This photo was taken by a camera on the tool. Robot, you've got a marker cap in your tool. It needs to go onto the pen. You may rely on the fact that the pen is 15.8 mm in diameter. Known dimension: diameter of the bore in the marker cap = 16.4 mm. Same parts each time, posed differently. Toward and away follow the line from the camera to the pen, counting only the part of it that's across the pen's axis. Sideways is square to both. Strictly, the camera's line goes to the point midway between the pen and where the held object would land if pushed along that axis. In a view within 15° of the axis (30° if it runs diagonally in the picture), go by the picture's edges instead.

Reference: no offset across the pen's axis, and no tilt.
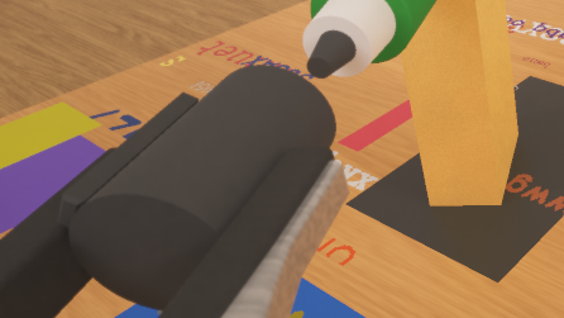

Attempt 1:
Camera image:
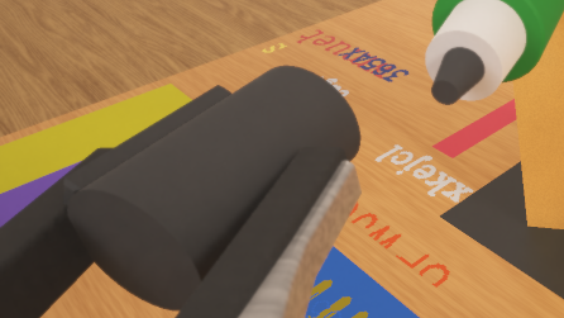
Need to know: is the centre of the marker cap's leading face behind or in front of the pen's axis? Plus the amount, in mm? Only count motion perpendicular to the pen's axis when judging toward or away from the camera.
Behind, 20 mm
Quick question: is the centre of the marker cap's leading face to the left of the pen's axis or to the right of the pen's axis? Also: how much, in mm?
Left, 14 mm
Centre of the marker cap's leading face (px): (309, 117)
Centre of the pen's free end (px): (444, 92)
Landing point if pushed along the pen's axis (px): (318, 108)

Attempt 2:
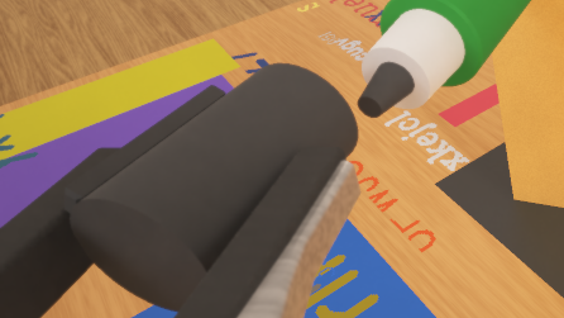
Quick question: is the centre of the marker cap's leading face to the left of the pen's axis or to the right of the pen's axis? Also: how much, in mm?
Left, 7 mm
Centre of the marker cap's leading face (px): (305, 113)
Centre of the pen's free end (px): (369, 107)
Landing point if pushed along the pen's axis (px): (330, 89)

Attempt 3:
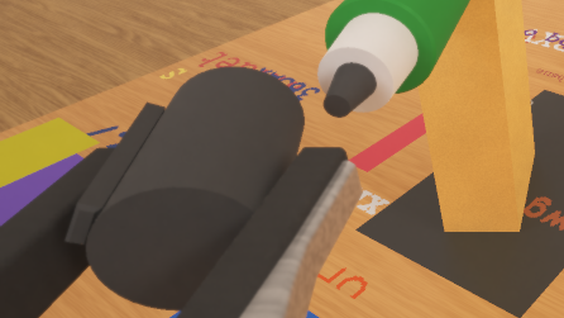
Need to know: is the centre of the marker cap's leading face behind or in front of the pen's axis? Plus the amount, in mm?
Behind, 10 mm
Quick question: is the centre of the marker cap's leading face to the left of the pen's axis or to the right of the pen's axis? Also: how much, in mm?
Left, 11 mm
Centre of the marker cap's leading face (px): (239, 118)
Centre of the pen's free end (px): (336, 106)
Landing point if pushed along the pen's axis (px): (251, 105)

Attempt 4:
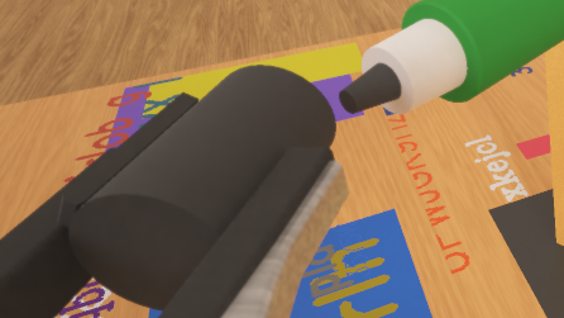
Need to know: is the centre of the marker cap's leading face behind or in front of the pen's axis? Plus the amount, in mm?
Behind, 3 mm
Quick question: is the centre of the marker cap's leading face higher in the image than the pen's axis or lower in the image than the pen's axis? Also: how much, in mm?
Higher, 3 mm
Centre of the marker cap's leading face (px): (277, 115)
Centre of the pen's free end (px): (347, 102)
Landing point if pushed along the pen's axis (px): (329, 89)

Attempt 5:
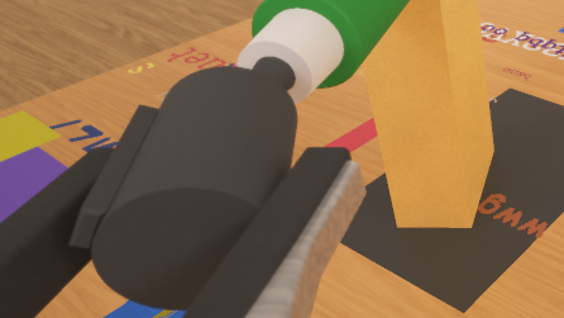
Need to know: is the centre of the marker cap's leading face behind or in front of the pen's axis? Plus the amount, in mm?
0 mm
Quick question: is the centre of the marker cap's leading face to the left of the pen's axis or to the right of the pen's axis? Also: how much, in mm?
0 mm
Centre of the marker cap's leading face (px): (231, 118)
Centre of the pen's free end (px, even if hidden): (250, 99)
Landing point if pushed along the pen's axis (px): (251, 98)

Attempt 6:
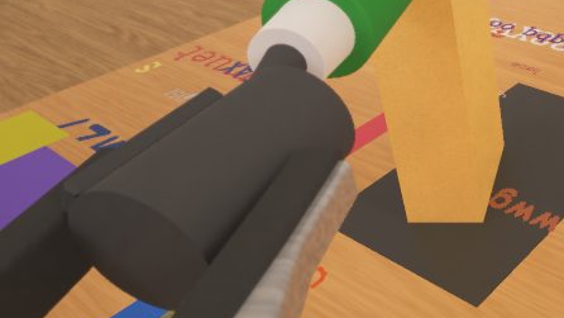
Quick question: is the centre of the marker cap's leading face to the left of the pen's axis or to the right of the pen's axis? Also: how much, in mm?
Right, 8 mm
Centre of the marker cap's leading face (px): (301, 116)
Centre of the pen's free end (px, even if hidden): (261, 86)
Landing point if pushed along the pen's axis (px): (313, 102)

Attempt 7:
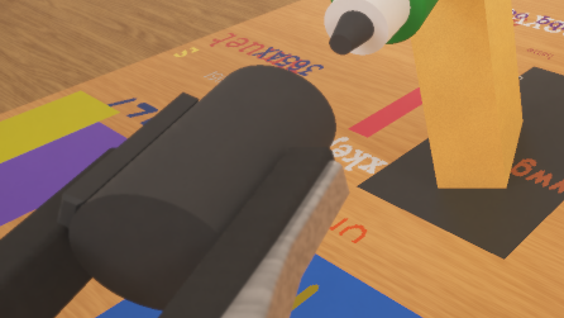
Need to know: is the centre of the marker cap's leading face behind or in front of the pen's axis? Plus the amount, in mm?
0 mm
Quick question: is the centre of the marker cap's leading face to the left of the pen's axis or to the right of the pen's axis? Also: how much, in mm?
0 mm
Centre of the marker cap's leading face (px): (277, 115)
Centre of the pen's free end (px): (340, 45)
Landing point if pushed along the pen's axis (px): (339, 44)
